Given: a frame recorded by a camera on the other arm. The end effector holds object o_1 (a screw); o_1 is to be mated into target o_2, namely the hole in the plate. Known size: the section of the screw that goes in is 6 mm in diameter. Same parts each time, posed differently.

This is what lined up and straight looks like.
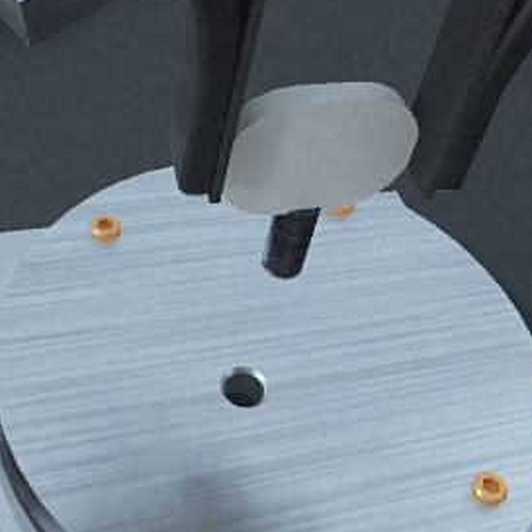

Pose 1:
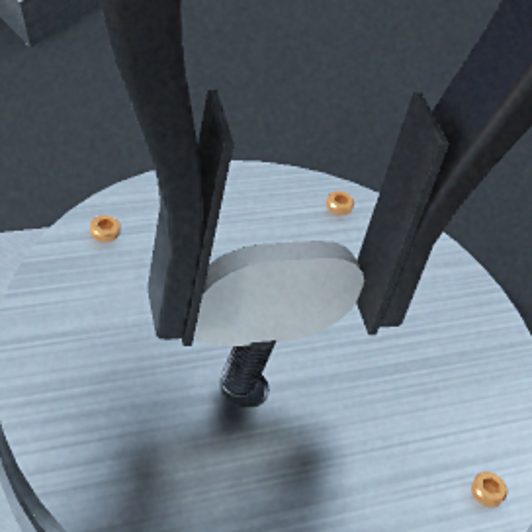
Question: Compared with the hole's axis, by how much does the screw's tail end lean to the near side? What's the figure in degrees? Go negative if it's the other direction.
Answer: -2
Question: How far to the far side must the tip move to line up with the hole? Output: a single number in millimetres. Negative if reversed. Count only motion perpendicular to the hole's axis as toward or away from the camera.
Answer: 0
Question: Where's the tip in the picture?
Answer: (237, 382)
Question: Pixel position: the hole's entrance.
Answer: (244, 387)

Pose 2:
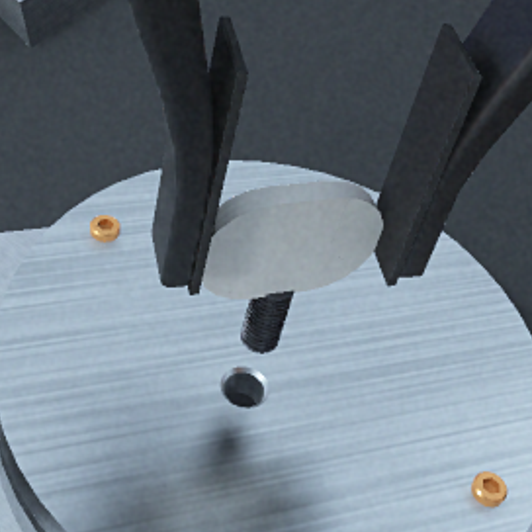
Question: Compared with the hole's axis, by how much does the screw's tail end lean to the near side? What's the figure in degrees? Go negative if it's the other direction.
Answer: 0
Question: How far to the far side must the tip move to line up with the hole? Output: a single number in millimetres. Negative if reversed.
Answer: 0
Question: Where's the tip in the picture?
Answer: (259, 338)
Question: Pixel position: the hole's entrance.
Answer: (244, 387)

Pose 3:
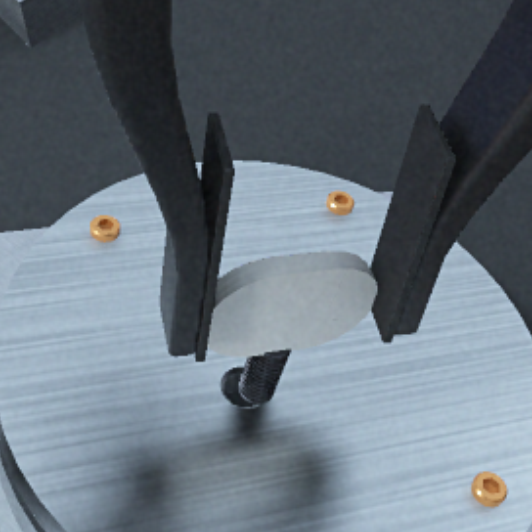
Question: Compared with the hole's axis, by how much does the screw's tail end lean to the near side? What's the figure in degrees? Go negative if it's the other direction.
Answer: 1
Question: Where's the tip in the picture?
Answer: (255, 389)
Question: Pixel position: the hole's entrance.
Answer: (244, 387)

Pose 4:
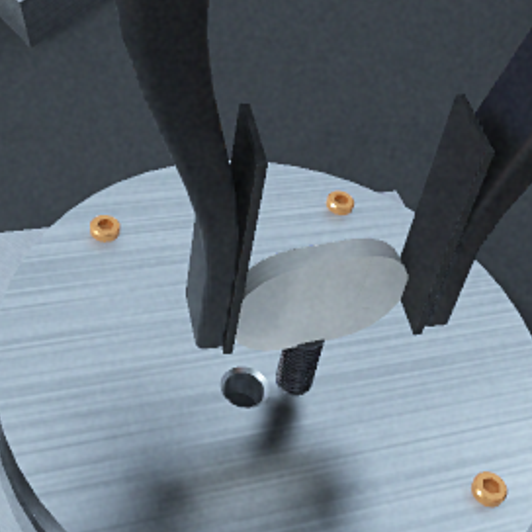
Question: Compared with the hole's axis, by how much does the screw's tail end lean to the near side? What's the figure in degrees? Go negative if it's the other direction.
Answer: 3
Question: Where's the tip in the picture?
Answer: (293, 380)
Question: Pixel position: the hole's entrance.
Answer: (244, 387)

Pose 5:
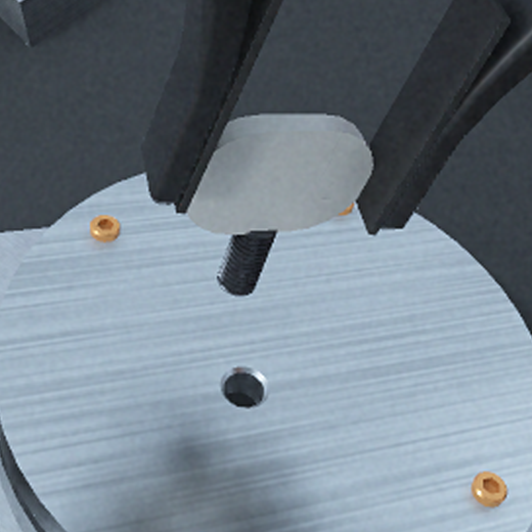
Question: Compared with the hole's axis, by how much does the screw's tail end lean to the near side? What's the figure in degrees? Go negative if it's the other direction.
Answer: -2
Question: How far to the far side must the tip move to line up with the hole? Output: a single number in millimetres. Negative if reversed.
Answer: -2
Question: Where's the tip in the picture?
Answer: (236, 281)
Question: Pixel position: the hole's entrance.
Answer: (244, 387)

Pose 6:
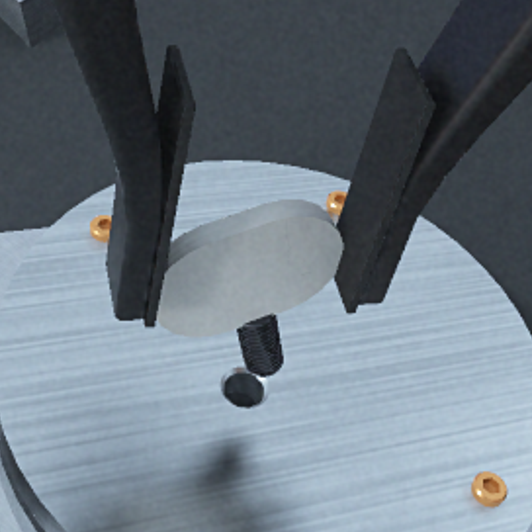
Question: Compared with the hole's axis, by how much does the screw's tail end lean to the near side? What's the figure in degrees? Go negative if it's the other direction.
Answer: 7
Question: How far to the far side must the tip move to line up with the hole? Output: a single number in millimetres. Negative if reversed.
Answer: 4
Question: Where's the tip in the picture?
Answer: (264, 361)
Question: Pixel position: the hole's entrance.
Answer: (244, 387)

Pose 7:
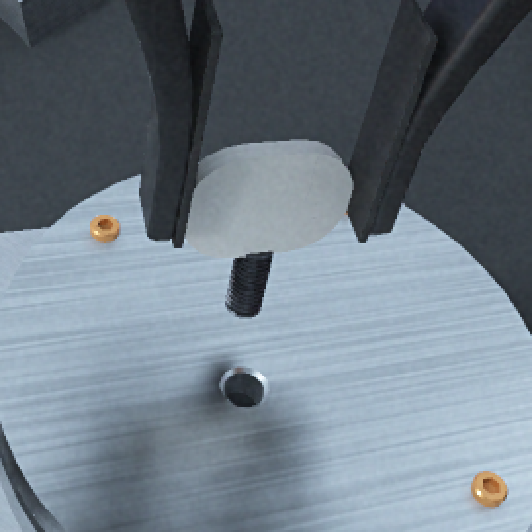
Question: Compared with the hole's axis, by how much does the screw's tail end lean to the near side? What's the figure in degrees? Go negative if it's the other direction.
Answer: -6
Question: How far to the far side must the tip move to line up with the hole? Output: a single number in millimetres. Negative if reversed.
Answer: -9
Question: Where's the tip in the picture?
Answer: (242, 306)
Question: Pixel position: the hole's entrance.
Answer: (244, 387)
